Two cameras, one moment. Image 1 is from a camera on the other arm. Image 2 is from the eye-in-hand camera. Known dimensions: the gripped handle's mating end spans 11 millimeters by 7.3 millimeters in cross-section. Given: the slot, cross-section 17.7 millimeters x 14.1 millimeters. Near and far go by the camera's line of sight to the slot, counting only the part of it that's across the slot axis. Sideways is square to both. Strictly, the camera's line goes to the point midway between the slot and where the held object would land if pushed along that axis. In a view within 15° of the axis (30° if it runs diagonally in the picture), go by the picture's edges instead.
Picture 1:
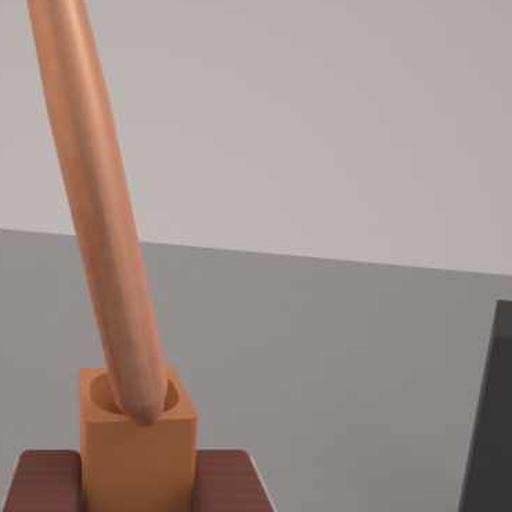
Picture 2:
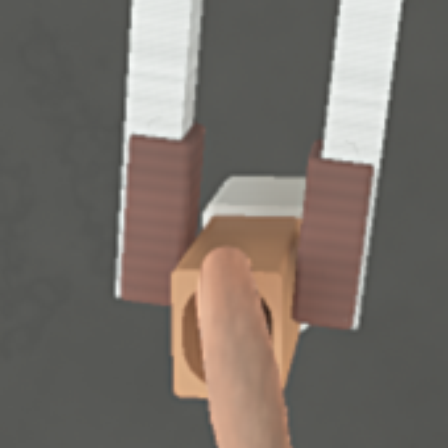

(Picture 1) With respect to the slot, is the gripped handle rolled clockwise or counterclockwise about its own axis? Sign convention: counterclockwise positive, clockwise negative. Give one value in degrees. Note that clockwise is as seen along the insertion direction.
-15
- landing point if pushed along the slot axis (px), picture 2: (222, 271)
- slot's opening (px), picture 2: (227, 335)
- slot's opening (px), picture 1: (133, 391)
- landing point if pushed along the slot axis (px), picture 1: (147, 420)
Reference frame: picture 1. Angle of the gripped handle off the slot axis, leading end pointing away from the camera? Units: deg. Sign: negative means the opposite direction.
-2
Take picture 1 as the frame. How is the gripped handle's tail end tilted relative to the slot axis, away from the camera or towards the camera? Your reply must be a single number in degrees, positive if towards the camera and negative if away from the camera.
-2
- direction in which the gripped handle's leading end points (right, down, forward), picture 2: [-0.13, -0.33, 0.94]
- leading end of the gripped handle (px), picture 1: (147, 416)
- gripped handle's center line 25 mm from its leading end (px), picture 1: (110, 250)
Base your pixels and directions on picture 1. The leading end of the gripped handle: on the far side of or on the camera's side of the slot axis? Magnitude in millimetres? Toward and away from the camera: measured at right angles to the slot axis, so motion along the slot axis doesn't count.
10.0 mm to the camera's side
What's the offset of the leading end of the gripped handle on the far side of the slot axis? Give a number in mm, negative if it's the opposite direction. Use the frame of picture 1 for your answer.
-10.0
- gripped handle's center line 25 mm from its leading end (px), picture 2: (234, 337)
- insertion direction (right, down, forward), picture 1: [-0.01, 0.94, 0.33]
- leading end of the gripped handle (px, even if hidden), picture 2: (221, 272)
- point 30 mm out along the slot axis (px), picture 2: (193, 411)
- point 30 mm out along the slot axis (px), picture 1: (136, 203)
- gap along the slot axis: 0.6 mm
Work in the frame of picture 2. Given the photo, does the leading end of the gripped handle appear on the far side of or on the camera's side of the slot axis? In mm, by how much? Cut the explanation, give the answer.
8.9 mm to the camera's side
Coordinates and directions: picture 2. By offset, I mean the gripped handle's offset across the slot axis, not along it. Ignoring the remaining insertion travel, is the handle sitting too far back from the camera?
No.
